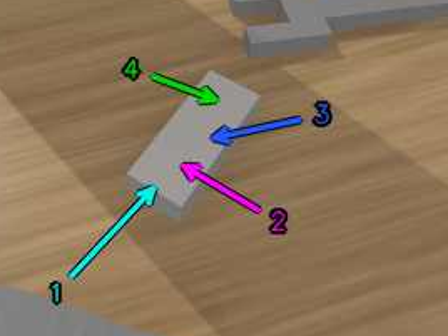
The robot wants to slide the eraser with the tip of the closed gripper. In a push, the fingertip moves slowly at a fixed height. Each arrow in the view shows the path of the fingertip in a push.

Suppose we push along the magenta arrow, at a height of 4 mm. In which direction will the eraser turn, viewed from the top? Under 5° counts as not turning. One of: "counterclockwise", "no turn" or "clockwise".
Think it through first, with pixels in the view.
The push goes from (258, 210) to (184, 166).
In the view, it goes mostly left.
The center of mass is at (196, 141).
The push's line passes below the center of mass.
Pushing left, below the center of mass, turns it clockwise.
Answer: clockwise
